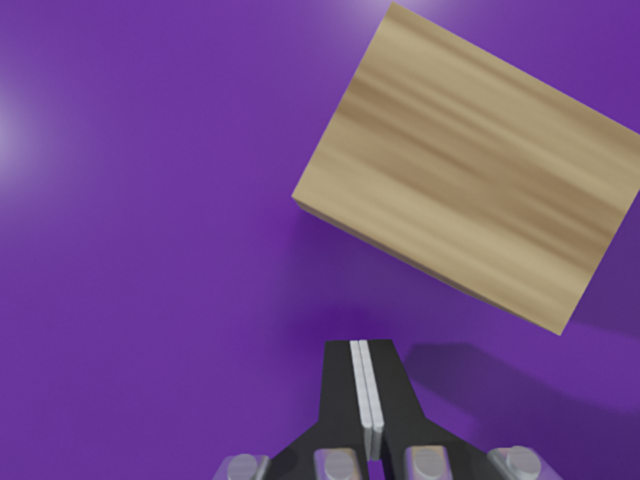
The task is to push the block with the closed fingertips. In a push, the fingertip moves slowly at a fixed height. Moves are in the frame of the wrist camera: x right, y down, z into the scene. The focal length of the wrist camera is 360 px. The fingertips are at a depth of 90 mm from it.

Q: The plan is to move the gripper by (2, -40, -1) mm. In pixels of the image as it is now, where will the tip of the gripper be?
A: (367, 196)

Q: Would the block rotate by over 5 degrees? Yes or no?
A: Yes

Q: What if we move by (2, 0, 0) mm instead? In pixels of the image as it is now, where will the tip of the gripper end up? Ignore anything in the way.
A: (364, 356)
